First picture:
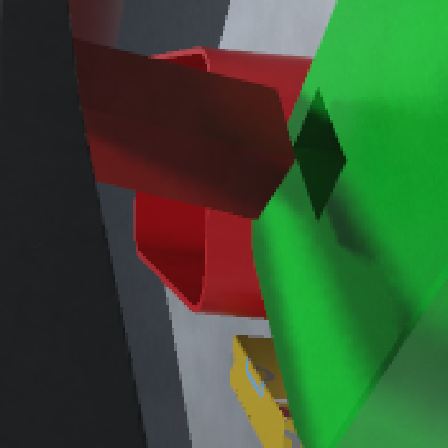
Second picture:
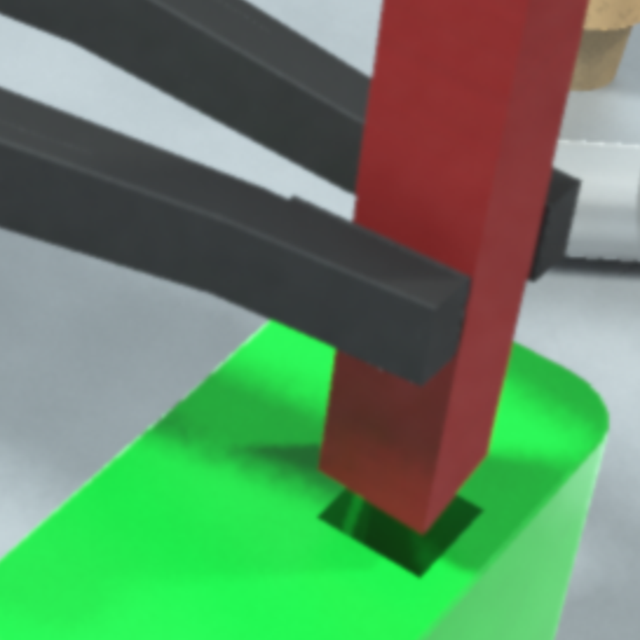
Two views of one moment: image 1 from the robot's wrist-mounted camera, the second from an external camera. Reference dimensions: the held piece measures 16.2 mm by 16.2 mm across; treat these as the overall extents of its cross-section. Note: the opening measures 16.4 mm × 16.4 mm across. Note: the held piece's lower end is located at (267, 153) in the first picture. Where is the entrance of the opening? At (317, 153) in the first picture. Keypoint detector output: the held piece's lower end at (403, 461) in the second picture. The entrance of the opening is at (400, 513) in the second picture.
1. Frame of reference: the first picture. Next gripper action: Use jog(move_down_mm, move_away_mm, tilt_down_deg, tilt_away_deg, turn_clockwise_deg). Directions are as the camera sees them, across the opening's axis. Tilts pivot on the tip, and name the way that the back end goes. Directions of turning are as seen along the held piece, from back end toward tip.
jog(-0.7, 0.7, 8, 4, 1)
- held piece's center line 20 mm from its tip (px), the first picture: (159, 126)
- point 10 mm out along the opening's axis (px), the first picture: (262, 148)
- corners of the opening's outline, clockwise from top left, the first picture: (317, 87), (346, 160), (317, 222), (292, 147)
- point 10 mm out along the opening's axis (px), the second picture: (410, 461)
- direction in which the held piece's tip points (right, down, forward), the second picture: [0.03, 0.70, 0.71]
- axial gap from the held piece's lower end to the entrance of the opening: 9 mm
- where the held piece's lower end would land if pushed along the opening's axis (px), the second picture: (394, 510)
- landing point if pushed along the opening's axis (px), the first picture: (319, 157)
